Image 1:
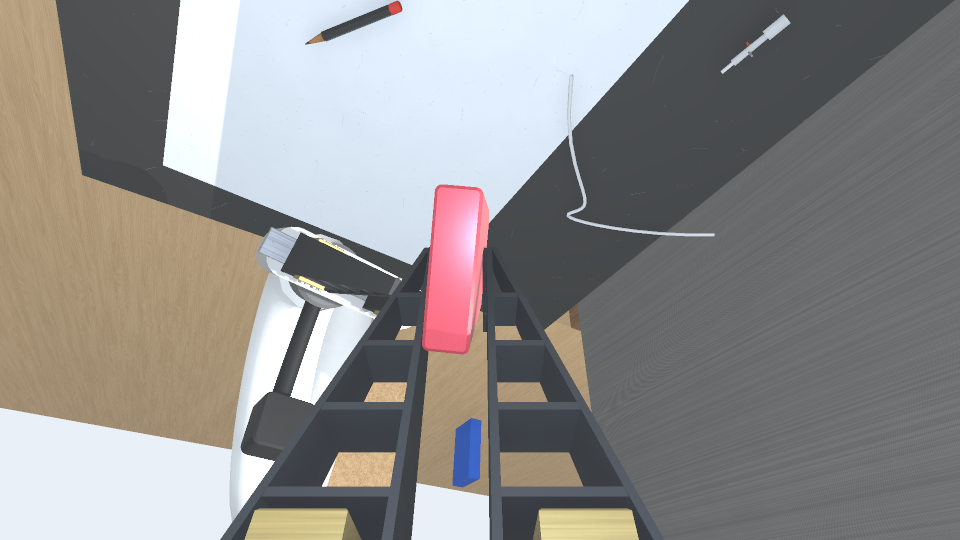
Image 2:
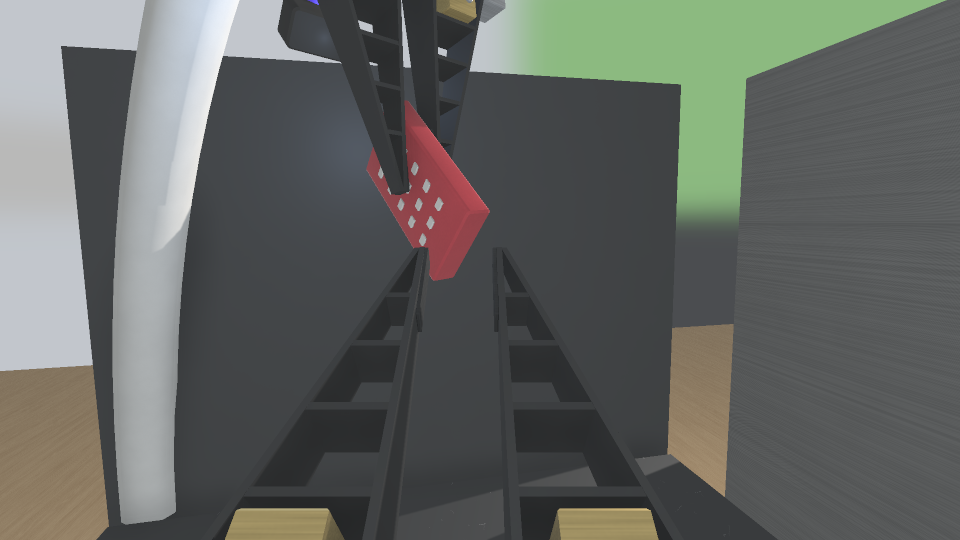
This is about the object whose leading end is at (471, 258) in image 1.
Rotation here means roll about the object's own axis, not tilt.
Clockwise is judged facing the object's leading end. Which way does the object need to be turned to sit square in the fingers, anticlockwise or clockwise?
clockwise

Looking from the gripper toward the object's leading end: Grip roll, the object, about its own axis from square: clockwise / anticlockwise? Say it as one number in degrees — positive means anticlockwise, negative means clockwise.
-5
